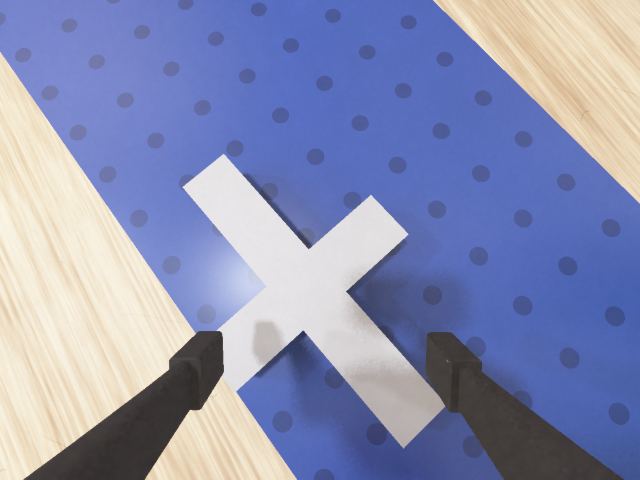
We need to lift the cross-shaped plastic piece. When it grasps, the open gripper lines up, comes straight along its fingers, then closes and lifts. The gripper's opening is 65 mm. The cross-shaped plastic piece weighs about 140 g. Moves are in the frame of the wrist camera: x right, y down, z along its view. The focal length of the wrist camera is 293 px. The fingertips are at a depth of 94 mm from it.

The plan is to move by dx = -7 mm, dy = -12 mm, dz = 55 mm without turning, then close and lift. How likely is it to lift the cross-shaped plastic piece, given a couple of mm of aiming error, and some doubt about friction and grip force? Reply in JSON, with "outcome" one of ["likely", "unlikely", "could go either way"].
{"outcome": "likely"}

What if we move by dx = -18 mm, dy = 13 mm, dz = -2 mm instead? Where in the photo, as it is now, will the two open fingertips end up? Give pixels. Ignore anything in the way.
(164, 397) and (370, 399)

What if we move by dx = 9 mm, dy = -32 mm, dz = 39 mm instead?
(270, 249) and (413, 249)

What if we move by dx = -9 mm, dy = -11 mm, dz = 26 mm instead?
(223, 302) and (382, 302)

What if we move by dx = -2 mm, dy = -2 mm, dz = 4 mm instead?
(221, 340) and (414, 341)

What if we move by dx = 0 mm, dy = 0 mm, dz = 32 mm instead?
(247, 324) and (398, 325)

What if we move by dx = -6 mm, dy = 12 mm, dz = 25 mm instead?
(229, 358) and (389, 359)
